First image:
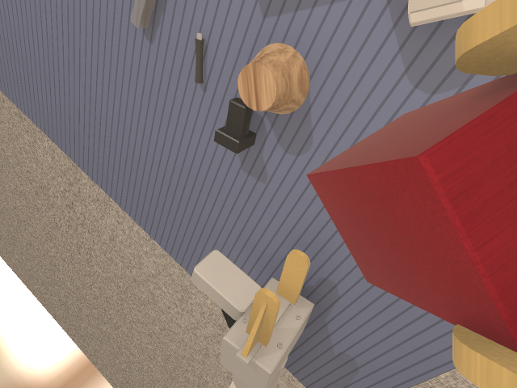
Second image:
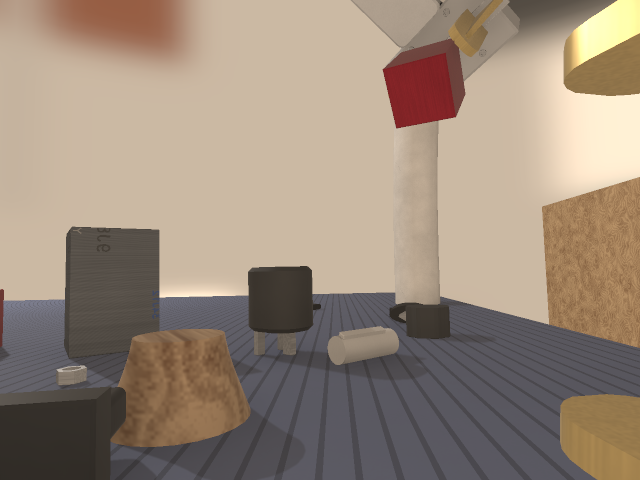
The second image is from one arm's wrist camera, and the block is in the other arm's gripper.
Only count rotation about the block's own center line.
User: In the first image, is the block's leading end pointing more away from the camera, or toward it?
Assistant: away

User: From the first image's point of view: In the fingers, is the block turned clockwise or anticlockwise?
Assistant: anticlockwise
